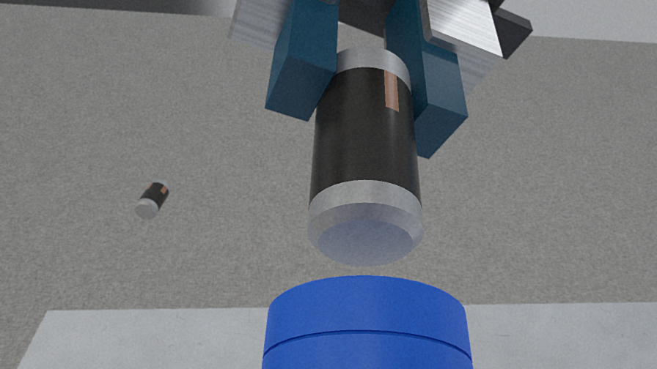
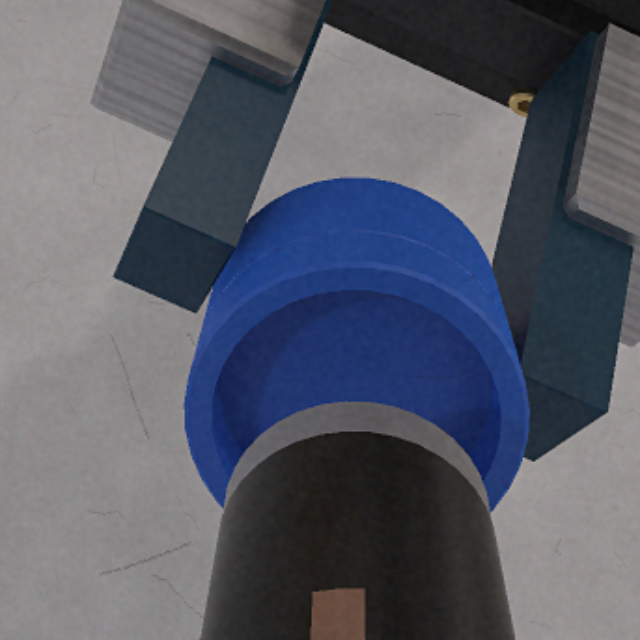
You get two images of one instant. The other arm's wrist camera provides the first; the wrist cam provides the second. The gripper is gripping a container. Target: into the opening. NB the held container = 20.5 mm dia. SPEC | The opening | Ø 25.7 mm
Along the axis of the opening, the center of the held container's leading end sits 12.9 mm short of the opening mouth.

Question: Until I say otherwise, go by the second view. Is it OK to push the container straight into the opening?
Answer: Yes. It's lined up and straight, so push it straight in.
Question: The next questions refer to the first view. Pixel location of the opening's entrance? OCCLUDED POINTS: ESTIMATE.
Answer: [365, 316]
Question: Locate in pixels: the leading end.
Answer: [364, 245]
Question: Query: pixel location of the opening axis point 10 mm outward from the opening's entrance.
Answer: [365, 260]
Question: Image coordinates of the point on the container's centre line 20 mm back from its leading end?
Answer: [364, 156]
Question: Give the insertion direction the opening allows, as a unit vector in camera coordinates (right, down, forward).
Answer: [-0.04, 0.80, -0.59]
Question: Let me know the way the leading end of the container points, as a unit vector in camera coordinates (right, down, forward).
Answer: [-0.04, 0.80, -0.59]
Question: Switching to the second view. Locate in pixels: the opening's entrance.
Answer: [354, 422]
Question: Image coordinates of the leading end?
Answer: [355, 504]
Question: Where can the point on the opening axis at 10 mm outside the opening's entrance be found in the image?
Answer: [355, 484]
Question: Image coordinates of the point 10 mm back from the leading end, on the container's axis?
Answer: [356, 584]
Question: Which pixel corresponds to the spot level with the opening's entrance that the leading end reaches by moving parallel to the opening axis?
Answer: [354, 422]
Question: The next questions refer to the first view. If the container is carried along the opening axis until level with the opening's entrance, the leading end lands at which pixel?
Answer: [365, 316]
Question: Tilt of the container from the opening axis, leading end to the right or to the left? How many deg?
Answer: 0°
